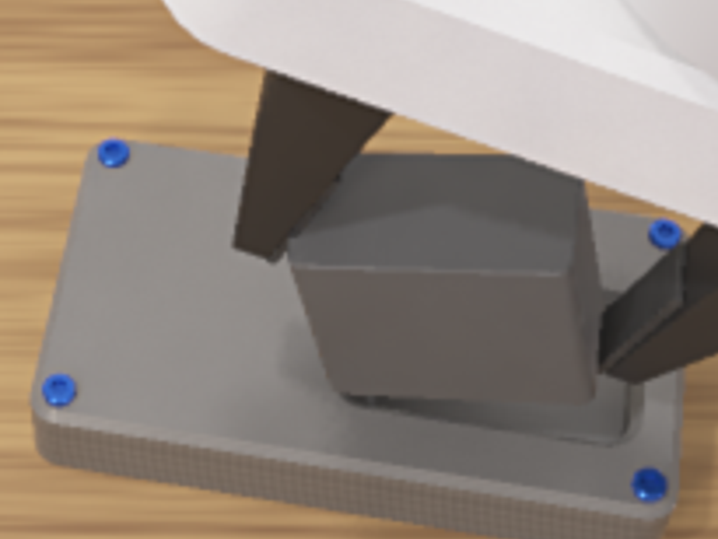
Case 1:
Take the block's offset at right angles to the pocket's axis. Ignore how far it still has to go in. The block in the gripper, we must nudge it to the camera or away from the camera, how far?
Away from the camera, 5.7 mm.
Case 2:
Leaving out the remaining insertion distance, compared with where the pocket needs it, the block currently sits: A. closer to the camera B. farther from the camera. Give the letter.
A
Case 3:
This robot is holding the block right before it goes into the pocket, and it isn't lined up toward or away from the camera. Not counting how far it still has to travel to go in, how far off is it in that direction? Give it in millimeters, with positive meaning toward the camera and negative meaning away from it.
+5.7 mm
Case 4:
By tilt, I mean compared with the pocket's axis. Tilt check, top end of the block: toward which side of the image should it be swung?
Right
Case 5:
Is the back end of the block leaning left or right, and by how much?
Left, 13°
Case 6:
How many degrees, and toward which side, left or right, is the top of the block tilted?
13 degrees, left
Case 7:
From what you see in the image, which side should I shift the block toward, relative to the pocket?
The right
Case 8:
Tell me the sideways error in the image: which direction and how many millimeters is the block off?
Left, 4.5 mm
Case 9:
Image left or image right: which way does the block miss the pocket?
Image left
